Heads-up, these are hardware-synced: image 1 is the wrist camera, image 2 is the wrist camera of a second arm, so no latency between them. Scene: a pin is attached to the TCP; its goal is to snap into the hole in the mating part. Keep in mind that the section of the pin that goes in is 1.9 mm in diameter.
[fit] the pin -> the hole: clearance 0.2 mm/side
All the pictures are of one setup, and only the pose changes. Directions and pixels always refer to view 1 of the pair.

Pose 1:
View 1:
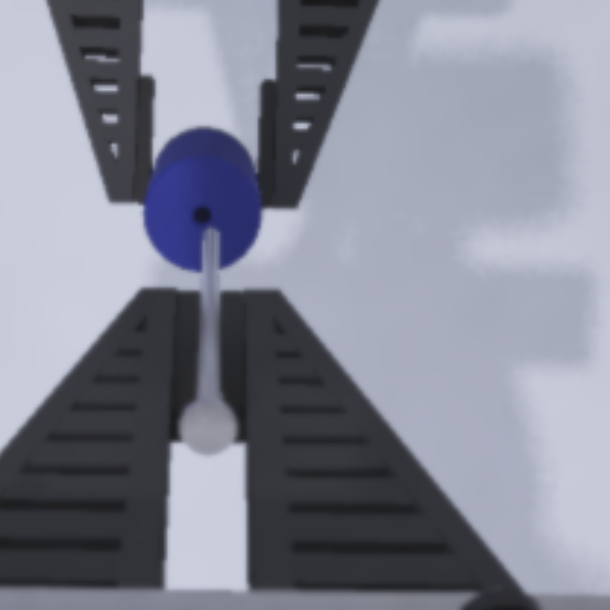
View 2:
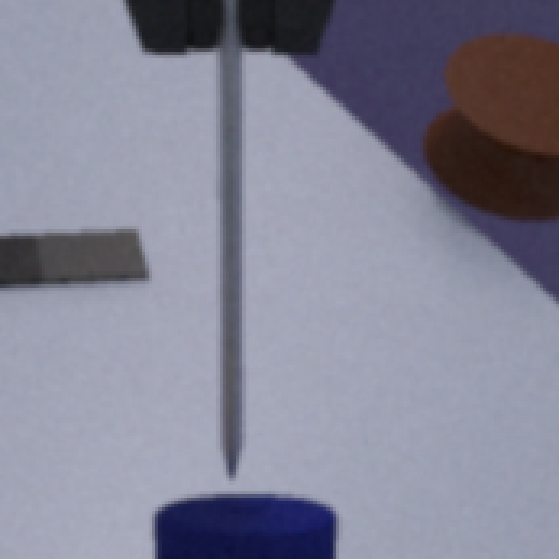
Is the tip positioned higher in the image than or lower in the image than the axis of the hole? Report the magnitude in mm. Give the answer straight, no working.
1.3 mm lower
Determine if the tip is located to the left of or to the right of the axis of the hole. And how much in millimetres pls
1.1 mm right
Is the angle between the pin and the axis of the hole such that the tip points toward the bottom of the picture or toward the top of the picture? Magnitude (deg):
0°

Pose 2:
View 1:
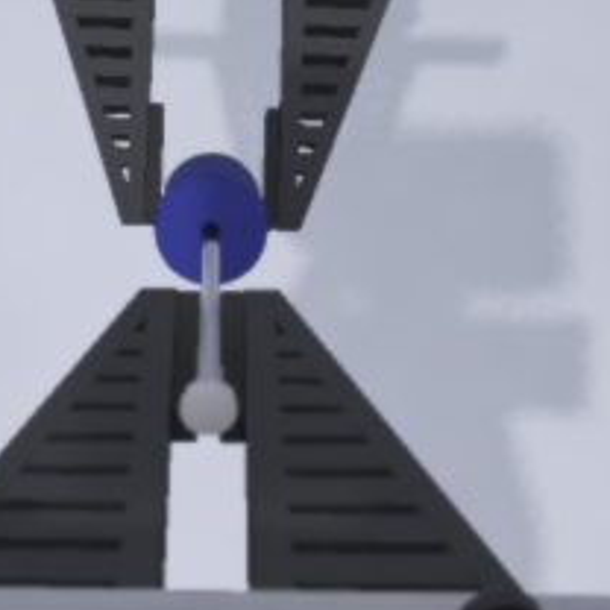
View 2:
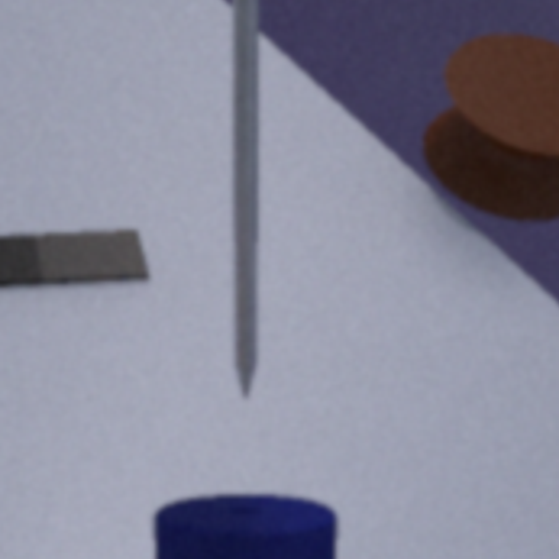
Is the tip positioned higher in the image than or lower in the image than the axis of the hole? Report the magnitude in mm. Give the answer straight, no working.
0.0 mm
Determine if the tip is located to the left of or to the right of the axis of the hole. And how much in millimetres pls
0.0 mm
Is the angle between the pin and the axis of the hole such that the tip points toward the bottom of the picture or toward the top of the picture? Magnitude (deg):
0°

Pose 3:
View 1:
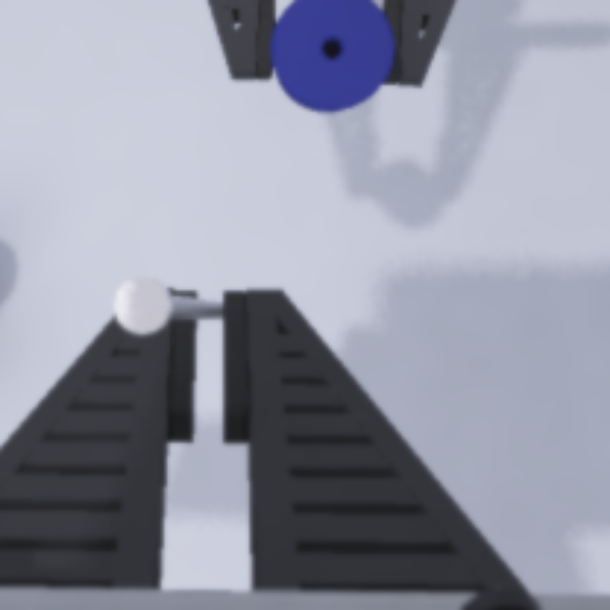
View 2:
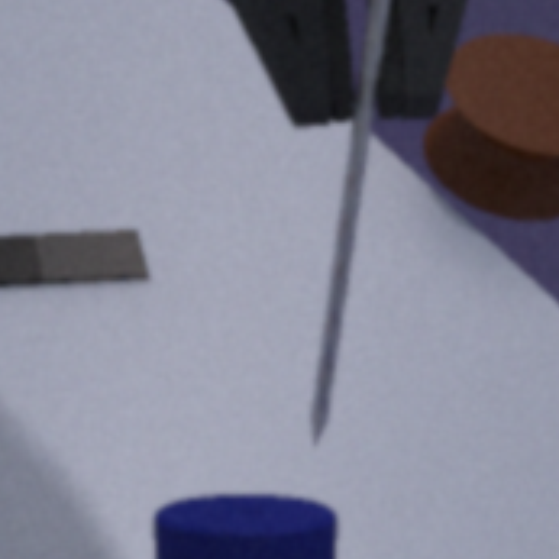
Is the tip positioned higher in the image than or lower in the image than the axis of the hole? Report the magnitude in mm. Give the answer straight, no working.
33.2 mm lower
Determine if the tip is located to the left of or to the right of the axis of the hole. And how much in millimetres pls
8.9 mm left
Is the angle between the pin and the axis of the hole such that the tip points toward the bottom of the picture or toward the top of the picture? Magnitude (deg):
9° down

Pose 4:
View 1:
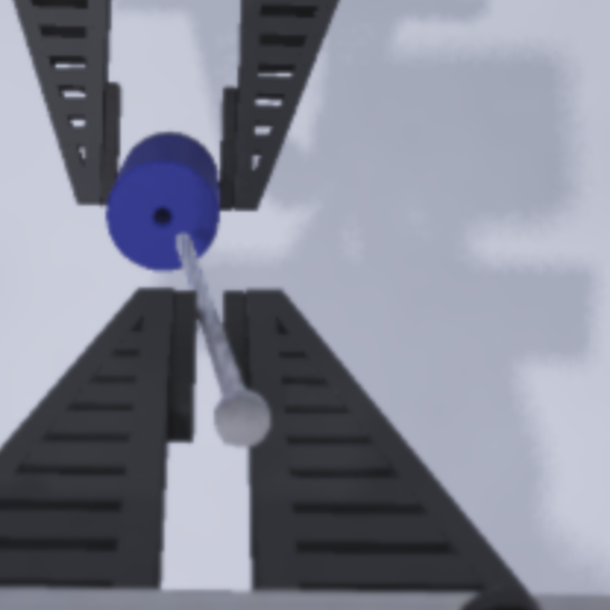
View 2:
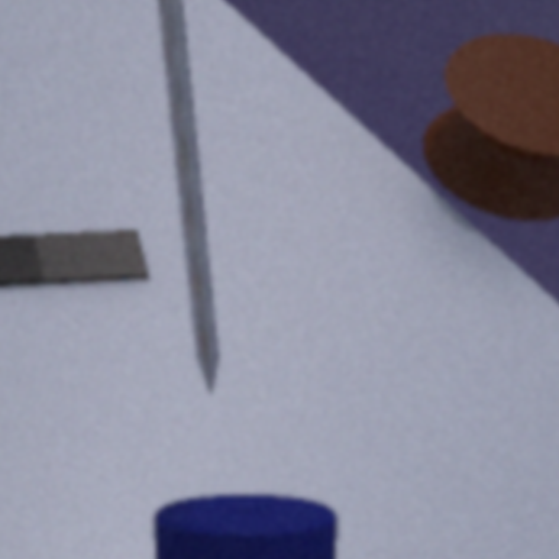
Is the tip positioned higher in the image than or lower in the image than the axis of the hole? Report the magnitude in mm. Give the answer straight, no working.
0.1 mm lower
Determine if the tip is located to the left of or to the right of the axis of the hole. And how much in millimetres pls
2.8 mm right
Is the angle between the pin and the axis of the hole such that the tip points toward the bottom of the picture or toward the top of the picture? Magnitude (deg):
1° down
